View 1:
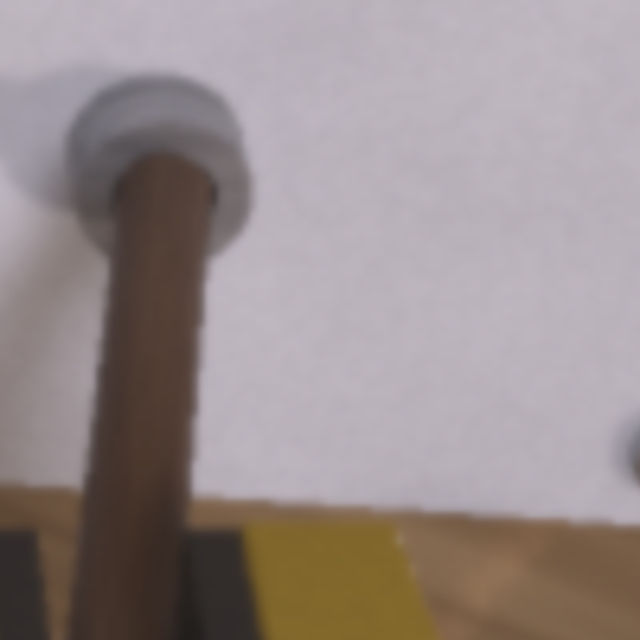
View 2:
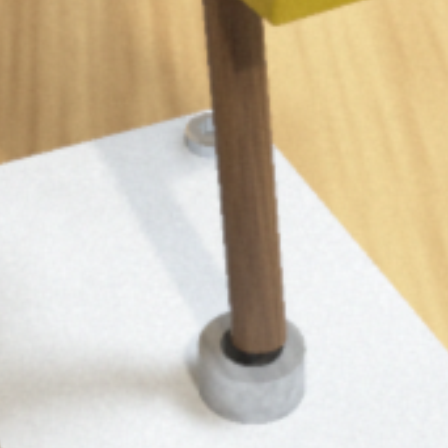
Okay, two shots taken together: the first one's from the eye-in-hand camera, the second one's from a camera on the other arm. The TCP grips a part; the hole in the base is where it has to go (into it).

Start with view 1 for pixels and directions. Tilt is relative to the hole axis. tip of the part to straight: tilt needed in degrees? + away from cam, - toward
-2.4°
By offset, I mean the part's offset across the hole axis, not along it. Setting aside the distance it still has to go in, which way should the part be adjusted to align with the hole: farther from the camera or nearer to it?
Farther
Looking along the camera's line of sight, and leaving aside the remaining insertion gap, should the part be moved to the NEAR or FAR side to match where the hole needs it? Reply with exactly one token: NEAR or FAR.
FAR
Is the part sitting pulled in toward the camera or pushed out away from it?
Pulled in toward the camera, 0.8 mm.
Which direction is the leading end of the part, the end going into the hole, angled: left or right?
right
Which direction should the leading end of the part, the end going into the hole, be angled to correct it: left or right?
left
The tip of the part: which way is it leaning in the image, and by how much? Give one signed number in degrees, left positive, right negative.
-9.3°
